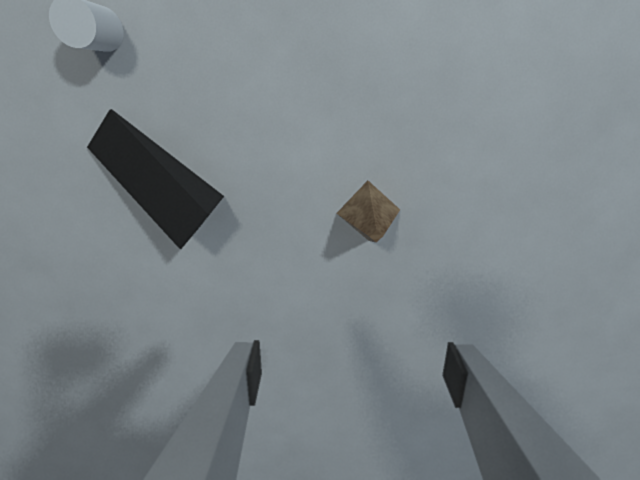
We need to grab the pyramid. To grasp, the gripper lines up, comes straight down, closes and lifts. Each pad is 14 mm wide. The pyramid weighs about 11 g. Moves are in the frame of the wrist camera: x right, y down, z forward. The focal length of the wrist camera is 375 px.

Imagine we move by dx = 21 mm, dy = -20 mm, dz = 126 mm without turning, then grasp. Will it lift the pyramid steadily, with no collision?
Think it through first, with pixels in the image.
Open fingertips: (322, 268) and (413, 269)
Their height above the table: 26 mm
Way in: clear.
Between the pads: nothing. They close 13 mm to the side of it.
Answer: No

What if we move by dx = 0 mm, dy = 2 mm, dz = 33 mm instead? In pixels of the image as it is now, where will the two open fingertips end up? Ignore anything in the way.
(273, 337) and (418, 338)

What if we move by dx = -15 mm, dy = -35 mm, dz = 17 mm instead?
(227, 249) and (388, 250)

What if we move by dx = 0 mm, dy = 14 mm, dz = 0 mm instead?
(261, 397) and (444, 399)

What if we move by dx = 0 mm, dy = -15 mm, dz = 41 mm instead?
(275, 294) and (413, 295)

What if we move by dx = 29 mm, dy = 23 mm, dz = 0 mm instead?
(348, 425) and (532, 427)

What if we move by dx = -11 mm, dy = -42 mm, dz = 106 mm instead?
(270, 234) and (369, 235)

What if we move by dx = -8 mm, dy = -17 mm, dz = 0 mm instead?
(237, 304) and (421, 306)

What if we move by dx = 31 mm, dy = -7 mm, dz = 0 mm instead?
(355, 334) and (539, 336)
